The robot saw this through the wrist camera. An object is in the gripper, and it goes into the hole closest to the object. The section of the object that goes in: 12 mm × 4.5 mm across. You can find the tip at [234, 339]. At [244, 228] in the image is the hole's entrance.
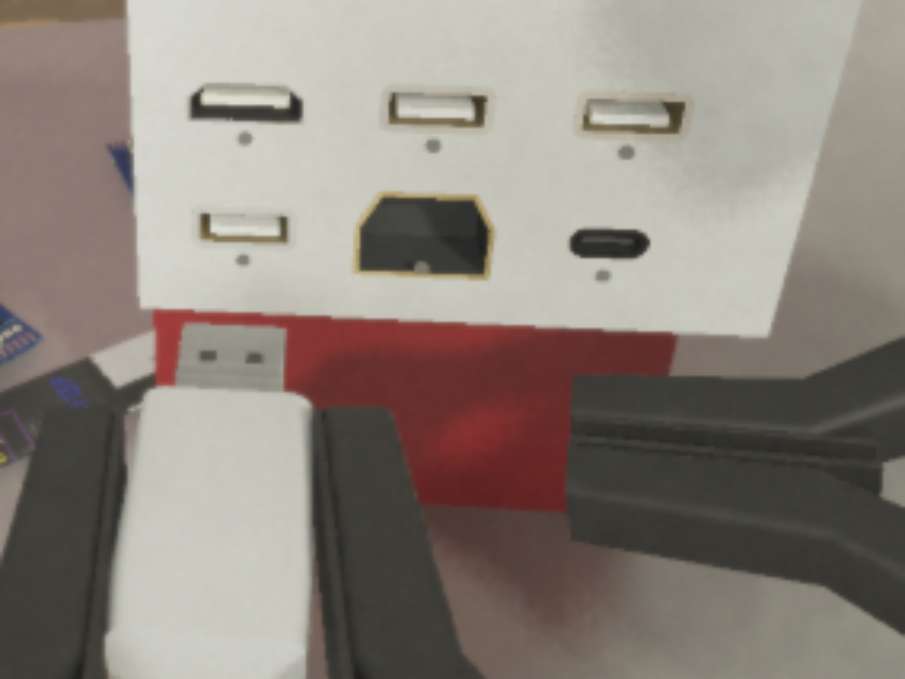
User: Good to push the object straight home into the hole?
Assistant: Yes. It's lined up and straight, so push it straight in.
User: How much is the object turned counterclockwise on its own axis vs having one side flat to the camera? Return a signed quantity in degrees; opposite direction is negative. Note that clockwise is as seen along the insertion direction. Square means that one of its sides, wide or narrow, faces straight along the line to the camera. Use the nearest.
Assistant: 3.7
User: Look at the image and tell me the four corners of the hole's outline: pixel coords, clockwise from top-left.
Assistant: [199, 212], [289, 215], [288, 244], [199, 240]
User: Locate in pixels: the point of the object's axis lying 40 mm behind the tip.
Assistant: [205, 651]
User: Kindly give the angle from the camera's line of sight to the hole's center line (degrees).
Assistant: 34.8°
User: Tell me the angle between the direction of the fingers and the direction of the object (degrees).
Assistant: 4.3°
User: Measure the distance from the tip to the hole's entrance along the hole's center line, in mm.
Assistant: 22.7 mm
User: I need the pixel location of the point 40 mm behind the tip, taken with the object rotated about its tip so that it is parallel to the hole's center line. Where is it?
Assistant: [206, 651]
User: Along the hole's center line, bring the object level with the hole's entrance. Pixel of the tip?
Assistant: [244, 228]
